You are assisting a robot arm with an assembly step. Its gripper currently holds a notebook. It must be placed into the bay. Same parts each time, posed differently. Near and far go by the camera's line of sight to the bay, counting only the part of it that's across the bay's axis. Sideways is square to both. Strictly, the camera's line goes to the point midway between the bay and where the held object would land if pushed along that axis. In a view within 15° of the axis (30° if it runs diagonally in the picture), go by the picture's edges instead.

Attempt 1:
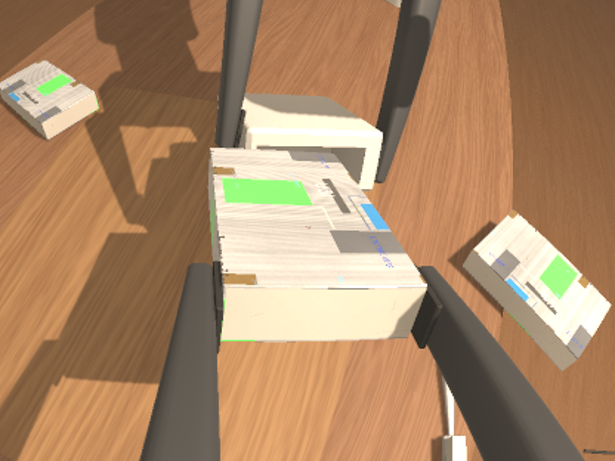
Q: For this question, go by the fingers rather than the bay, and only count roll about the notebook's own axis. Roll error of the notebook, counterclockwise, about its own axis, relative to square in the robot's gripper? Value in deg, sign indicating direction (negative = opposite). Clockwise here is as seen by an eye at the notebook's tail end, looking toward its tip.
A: 0

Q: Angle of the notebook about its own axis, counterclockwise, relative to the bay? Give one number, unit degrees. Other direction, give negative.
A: 0

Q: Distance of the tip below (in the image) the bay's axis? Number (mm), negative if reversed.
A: -2

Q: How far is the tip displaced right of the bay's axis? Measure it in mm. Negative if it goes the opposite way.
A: -25

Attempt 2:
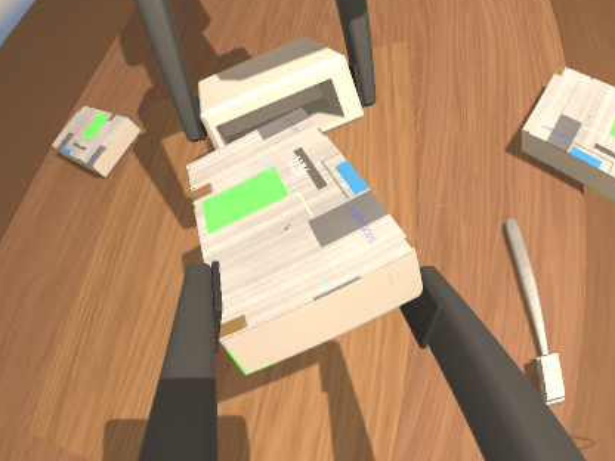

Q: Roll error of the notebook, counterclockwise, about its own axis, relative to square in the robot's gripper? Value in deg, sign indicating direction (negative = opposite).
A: +30

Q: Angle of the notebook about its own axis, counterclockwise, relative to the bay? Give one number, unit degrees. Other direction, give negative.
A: +3

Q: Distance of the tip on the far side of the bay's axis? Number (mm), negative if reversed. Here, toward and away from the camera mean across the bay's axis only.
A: +5

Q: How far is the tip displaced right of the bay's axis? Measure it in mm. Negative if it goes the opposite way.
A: -20
